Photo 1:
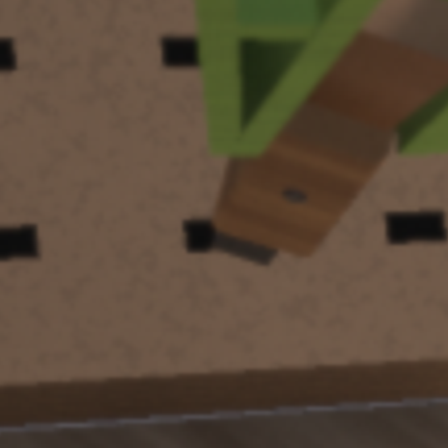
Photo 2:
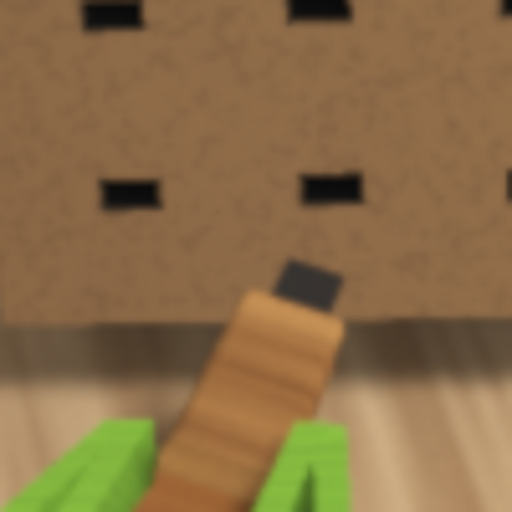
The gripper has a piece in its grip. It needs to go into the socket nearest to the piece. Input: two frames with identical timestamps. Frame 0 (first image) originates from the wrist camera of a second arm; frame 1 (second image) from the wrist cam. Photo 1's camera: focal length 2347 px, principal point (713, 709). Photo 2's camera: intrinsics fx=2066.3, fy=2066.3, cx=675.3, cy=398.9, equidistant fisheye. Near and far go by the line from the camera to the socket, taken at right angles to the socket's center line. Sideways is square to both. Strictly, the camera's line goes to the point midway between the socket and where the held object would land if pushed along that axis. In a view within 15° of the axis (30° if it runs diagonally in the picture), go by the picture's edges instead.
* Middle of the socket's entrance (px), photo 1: (216, 234)
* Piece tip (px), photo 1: (242, 246)
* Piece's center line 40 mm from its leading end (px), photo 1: (356, 69)
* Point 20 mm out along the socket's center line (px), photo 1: (260, 160)
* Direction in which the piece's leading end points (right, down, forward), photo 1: [-0.35, 0.06, 0.93]
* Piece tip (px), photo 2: (313, 277)
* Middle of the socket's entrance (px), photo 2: (331, 189)
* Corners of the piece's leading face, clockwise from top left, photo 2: (289, 256), (345, 275), (337, 298), (282, 279)
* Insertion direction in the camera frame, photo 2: [0.00, -0.41, 0.91]
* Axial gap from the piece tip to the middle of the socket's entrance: 9.7 mm
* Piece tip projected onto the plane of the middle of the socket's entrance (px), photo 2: (334, 231)
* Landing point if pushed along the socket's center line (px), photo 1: (221, 277)
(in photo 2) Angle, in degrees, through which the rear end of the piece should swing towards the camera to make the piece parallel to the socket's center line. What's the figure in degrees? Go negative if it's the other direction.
0
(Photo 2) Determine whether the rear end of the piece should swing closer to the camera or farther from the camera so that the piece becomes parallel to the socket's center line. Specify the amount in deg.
0 degrees
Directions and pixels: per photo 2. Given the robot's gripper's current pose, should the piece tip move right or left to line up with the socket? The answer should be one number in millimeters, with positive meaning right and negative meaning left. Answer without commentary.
-1.6
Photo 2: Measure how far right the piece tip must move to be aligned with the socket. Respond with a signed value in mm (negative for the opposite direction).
-1.6
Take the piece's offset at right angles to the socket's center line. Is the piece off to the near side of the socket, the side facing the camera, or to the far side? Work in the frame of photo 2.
far
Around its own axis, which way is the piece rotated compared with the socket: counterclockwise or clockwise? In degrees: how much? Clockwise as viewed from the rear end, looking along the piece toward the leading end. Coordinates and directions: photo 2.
Clockwise, 21 degrees
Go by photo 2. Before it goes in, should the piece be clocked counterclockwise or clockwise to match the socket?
counterclockwise
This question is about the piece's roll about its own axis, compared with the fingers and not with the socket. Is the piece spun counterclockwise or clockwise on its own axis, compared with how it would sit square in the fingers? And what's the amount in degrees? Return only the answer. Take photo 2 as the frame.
Clockwise, 20 degrees
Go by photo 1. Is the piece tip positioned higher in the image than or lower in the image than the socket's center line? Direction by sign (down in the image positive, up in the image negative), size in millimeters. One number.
3.3
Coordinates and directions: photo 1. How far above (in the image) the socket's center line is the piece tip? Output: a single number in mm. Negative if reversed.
-3.3
